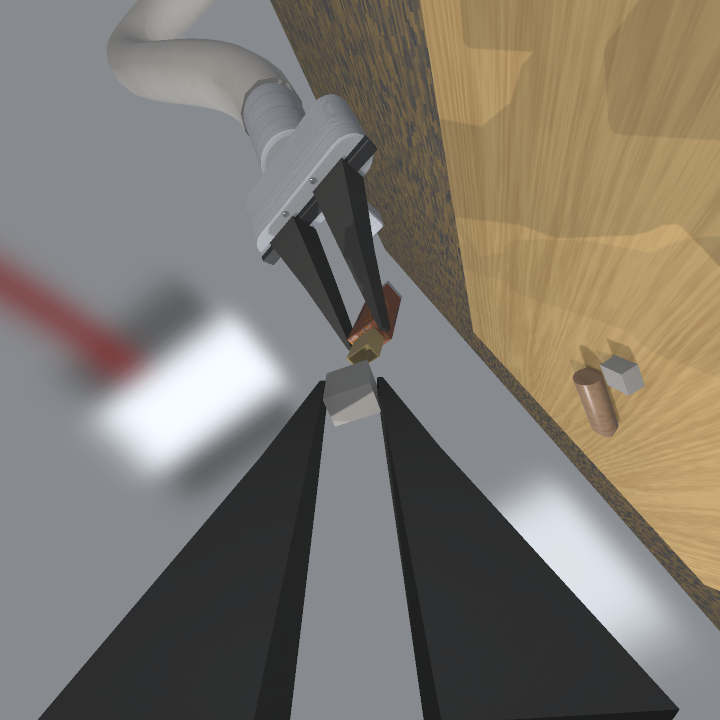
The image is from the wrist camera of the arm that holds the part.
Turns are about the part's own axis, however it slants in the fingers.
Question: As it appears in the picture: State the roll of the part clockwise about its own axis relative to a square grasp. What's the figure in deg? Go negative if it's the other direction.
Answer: -16.6

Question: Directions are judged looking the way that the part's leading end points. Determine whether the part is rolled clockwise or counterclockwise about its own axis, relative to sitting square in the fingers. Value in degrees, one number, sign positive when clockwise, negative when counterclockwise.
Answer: -16.6

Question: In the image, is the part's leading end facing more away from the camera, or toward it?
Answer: Away

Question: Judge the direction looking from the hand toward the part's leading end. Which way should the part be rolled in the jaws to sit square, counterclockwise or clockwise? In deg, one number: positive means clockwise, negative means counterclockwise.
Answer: 16.6

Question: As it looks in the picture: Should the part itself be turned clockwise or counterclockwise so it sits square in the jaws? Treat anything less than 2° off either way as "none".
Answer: Clockwise
